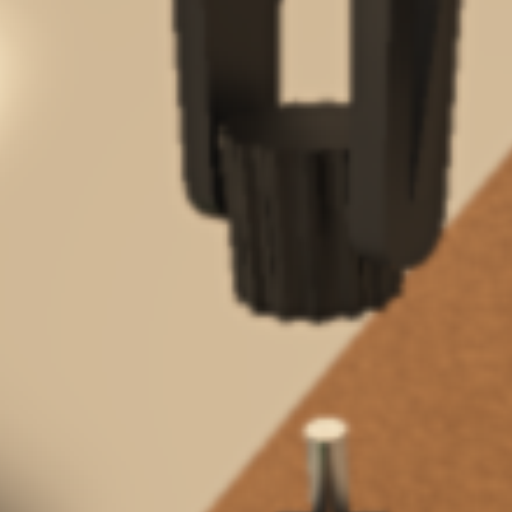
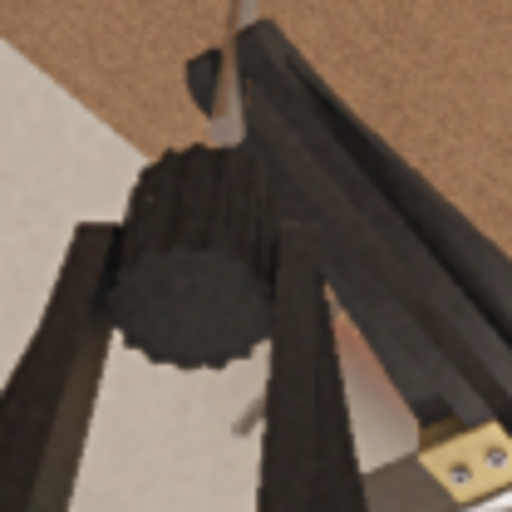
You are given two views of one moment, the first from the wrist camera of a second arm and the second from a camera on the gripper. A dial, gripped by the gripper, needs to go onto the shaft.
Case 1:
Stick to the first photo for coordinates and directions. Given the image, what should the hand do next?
Move the dial 1.9 mm nearer to the camera. Then guide it straight on.
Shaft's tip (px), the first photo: [325, 428]
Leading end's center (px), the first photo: [319, 288]
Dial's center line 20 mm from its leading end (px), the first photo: [310, 128]
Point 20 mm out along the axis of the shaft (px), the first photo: [316, 286]
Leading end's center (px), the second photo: [207, 205]
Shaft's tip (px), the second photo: [226, 132]
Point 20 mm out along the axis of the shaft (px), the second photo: [214, 219]
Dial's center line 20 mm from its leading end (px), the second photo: [191, 308]
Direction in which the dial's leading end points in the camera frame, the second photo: [-0.01, -0.54, 0.84]
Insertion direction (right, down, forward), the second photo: [-0.01, -0.55, 0.84]
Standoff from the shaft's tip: 19.0 mm
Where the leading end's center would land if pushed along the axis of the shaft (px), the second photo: [219, 123]
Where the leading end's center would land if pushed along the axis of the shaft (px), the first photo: [328, 421]
